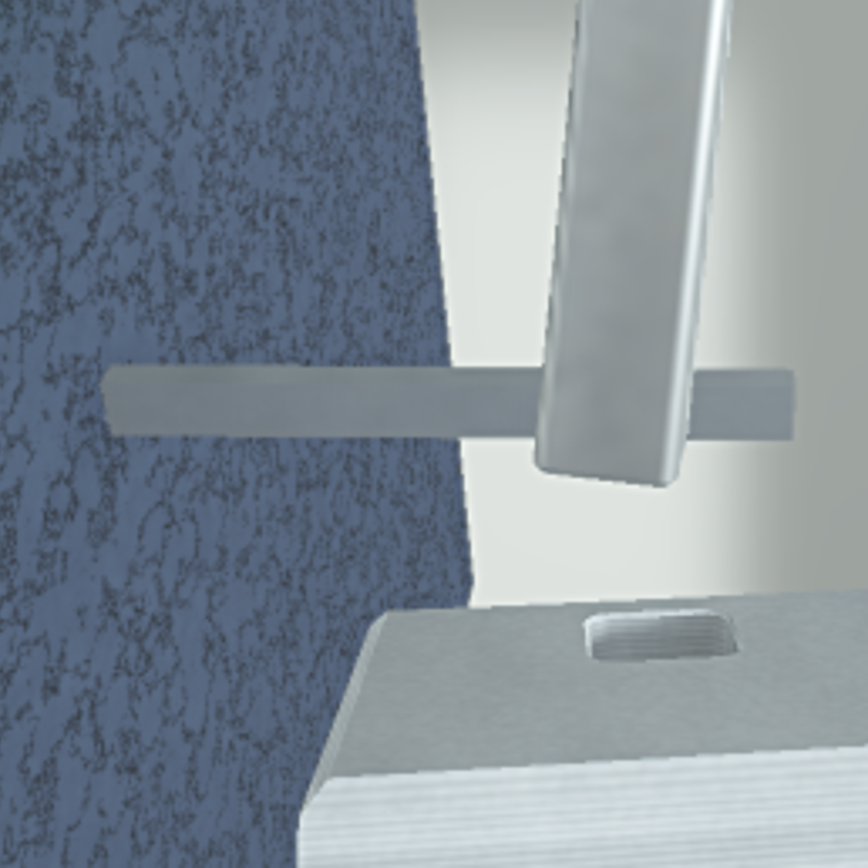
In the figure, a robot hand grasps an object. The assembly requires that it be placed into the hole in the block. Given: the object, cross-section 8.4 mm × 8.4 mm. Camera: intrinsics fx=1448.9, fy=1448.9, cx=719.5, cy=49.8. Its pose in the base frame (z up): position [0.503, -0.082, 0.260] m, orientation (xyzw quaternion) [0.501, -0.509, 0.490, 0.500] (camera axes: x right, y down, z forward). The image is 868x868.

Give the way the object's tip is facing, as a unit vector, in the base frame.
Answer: [-0.99, -0.06, -0.10]
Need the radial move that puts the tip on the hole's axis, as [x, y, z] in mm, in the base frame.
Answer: [-1.2, -12.4, 2.1]
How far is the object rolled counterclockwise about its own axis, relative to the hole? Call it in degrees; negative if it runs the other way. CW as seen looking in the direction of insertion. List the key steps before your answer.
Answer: Across its tip, its midline runs from (549, 450) to (673, 465)
Matched to the hole, that would run from (548, 453) to (673, 461)
So it's rolled about 10° clockwise
Final answer: -10
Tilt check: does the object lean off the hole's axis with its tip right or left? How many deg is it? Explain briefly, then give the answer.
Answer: Tip at (611, 457)
20 mm back along its center line: (645, 125)
If it were straight, that would be at (610, 120)
The difference has a component of 35.8 px right
At about 16.88 px/mm, that's 35.8 / 16.88 = 2.1 mm
Its rear end leans asin(2.1 / 20) = 6° that way, so its tip points left
Final answer: left, 6°
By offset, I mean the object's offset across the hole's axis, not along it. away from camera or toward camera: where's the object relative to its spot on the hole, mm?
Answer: toward camera, 12.2 mm
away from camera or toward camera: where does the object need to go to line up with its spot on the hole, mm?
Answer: away from camera, 12.2 mm
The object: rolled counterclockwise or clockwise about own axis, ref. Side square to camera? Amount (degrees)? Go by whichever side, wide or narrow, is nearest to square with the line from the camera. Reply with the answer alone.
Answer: clockwise, 5°
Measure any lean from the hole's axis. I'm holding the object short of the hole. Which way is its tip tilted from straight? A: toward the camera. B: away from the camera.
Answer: B
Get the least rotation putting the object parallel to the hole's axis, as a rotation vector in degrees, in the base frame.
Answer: [1, 7, -9]
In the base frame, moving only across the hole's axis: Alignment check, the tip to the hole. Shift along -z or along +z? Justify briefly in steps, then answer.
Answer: Move right ≈ 3.1 mm, along [0.01, -0.08, 1.00]
Move to the far side ≈ 12.2 mm, along [-0.10, -0.99, -0.08]
z: 3.1 × 1.0 + 12.2 × -0.08 = 2.1 mm
Final answer: +z
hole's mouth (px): (661, 633)
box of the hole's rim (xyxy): [587, 608, 742, 661]
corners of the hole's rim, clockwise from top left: (587, 615), (723, 608), (742, 653), (592, 661)
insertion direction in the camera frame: [0.01, 1.00, -0.08]
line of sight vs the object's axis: 69°
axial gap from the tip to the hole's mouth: 14.0 mm
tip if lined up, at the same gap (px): (660, 421)
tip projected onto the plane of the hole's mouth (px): (612, 701)
